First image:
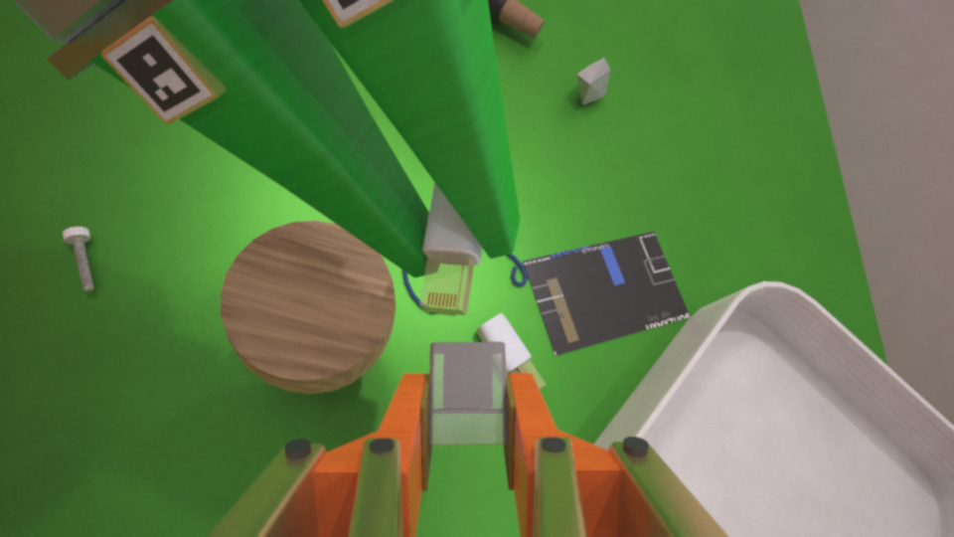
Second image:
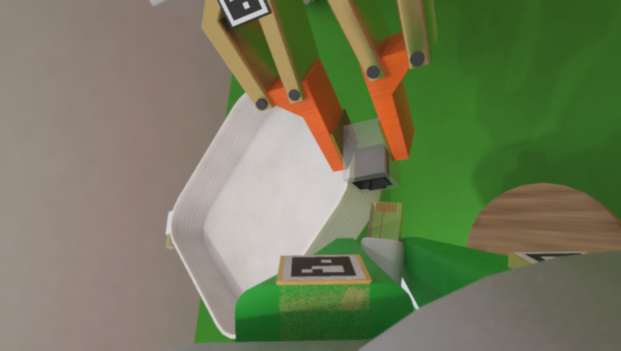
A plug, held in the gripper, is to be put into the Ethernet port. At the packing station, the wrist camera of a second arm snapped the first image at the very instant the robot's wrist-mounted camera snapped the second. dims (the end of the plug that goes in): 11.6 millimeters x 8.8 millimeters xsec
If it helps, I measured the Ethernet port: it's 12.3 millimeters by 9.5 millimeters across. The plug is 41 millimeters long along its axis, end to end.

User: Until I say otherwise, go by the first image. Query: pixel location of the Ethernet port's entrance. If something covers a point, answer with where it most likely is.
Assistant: (467, 348)
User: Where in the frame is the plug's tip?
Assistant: (443, 311)
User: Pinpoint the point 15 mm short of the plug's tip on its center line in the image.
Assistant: (451, 258)
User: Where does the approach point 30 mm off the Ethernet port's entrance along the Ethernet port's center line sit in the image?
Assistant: (467, 241)
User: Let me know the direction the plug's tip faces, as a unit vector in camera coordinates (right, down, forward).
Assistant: [-0.13, 0.95, -0.29]
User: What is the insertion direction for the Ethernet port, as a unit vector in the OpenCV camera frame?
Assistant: [0.01, 0.95, -0.32]
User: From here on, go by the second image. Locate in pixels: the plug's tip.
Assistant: (388, 204)
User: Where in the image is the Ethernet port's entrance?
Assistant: (372, 183)
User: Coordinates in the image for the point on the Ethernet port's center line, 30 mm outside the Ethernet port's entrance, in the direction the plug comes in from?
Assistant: (373, 258)
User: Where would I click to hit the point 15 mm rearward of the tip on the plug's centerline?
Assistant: (383, 242)
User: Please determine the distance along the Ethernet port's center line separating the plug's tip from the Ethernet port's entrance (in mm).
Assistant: 9.9
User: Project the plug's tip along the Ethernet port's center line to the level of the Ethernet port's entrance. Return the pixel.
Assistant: (387, 180)
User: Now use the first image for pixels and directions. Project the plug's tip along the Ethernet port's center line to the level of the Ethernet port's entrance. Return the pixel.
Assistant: (442, 348)
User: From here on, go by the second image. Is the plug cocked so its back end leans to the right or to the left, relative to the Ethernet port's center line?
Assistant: Left
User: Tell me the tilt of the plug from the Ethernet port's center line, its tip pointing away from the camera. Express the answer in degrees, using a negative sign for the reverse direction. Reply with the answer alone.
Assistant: -0.9
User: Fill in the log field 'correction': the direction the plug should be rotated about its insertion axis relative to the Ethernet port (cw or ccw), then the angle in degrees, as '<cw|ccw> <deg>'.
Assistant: ccw 10.5
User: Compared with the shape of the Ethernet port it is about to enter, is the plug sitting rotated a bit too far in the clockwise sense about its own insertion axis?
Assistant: Yes
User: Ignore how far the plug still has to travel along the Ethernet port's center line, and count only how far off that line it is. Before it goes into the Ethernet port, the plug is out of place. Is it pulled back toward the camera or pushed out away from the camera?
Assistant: Pulled back
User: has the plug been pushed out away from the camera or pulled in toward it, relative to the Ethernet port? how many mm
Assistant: pulled in toward the camera, 2.7 mm
